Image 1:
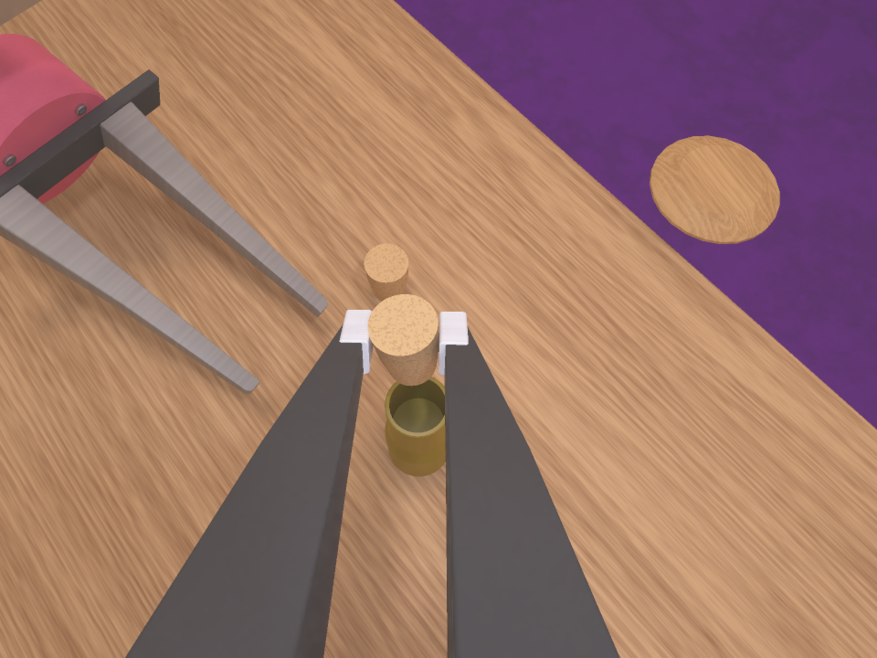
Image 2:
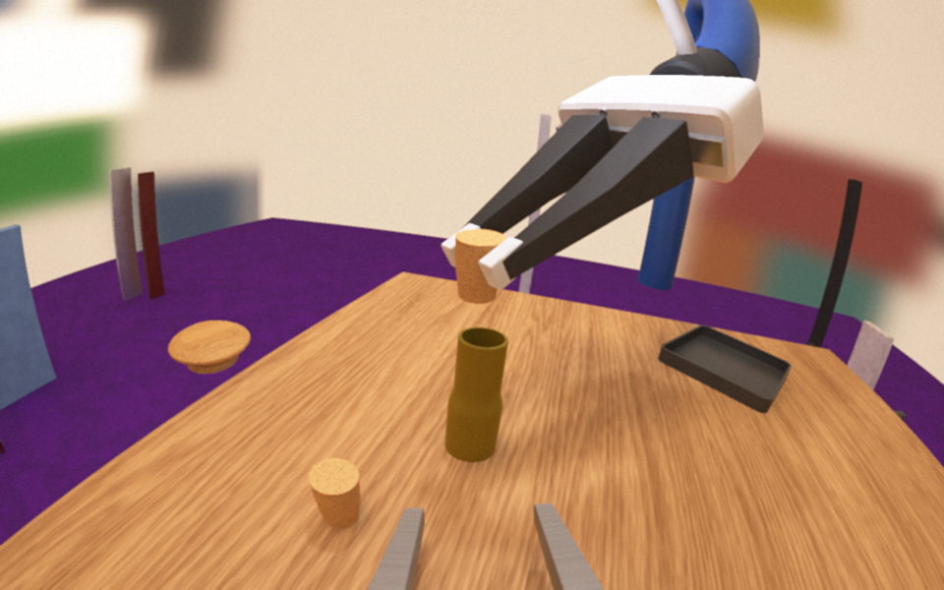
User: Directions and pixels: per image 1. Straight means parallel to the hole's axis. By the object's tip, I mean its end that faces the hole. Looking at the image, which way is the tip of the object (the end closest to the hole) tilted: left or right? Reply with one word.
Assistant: right
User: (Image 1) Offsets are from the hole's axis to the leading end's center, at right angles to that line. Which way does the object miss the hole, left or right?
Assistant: left
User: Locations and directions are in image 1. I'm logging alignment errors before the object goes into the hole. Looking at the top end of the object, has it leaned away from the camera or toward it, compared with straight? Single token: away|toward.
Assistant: away
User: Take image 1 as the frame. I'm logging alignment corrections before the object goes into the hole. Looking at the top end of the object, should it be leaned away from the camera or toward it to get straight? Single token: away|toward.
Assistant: toward
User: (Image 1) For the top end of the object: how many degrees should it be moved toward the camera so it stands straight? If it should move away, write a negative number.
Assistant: +6°
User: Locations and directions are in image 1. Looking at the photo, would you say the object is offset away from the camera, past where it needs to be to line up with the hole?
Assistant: Yes
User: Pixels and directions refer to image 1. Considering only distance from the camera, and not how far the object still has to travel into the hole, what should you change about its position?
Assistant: Move it closer to the camera
